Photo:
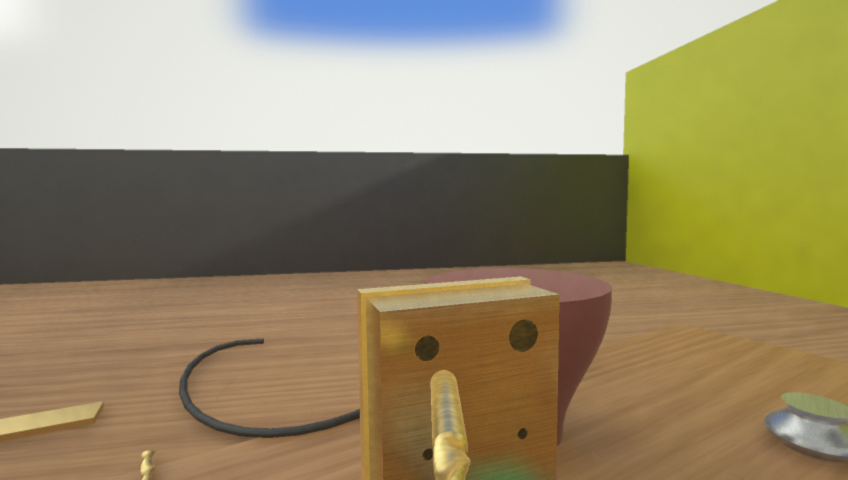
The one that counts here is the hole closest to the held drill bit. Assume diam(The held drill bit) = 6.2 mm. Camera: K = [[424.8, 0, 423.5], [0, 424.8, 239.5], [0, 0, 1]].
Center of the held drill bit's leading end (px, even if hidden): (443, 381)
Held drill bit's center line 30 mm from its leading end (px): (451, 458)
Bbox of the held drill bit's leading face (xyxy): [433, 371, 453, 391]
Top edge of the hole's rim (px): (427, 335)
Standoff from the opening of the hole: 14.5 mm
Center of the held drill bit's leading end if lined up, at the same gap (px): (448, 367)
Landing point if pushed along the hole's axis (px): (423, 360)

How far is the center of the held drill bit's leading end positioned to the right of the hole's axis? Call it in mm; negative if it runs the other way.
-1.2

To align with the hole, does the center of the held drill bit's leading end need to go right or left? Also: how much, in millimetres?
Right, 1.2 mm

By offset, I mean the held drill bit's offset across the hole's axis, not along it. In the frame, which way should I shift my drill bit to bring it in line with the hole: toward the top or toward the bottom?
top

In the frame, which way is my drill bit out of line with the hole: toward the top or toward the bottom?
bottom
